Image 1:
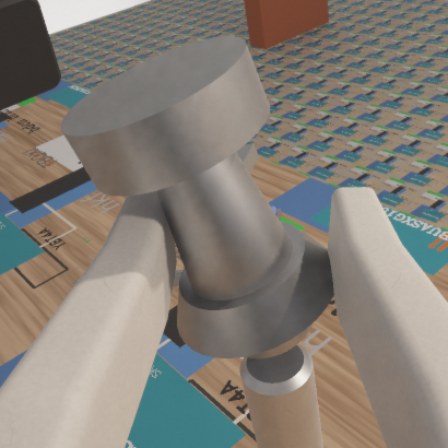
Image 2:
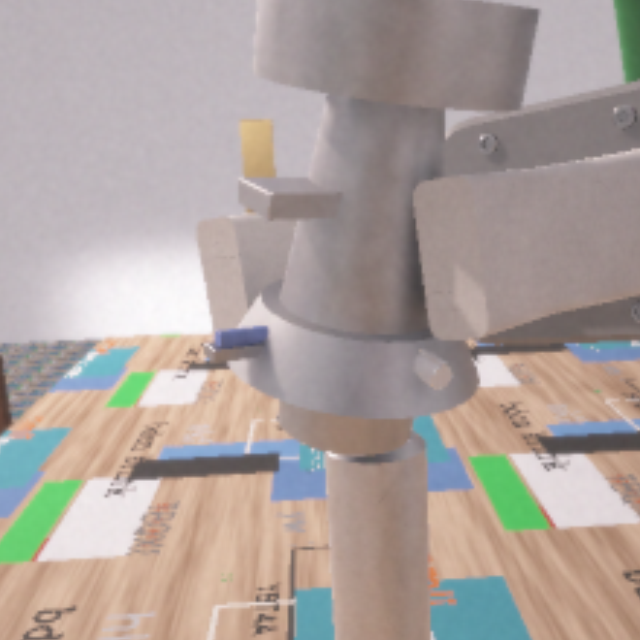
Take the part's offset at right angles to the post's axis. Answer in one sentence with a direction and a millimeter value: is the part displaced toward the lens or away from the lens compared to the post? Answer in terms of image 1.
It is displaced 8.1 mm away from the lens.
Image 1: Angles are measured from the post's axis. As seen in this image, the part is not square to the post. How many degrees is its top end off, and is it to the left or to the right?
12 degrees, to the left
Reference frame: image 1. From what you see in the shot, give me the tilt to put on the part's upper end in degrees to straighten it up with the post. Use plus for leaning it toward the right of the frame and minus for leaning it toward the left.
12°
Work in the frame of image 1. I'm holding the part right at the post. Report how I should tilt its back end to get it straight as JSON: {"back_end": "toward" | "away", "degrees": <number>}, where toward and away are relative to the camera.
{"back_end": "toward", "degrees": 2}
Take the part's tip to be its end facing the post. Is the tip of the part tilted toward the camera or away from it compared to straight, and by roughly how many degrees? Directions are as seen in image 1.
Toward the camera, 2°
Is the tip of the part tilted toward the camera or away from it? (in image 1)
toward
